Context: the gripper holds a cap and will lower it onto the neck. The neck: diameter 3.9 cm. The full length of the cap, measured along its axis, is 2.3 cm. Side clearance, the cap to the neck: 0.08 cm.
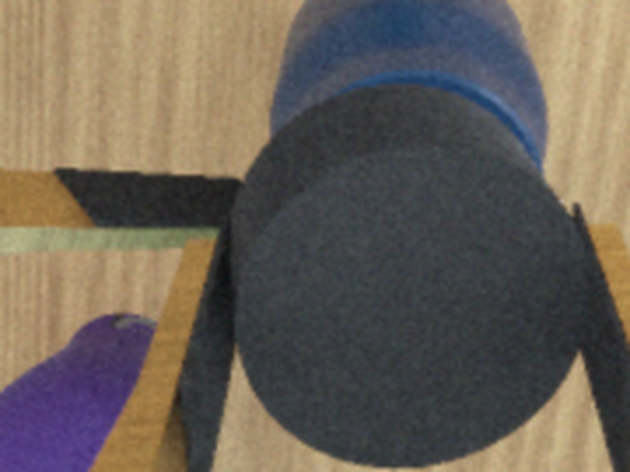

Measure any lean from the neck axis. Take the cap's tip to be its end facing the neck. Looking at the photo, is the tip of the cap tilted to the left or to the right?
To the left.
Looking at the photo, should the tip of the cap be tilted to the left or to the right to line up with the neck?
To the right.
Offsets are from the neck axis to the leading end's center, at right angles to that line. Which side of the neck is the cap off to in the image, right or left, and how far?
Left, 3.5 mm
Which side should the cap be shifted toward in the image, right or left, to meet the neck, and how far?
Right, 3.5 mm
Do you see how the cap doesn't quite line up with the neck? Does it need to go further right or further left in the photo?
It needs to go further right.
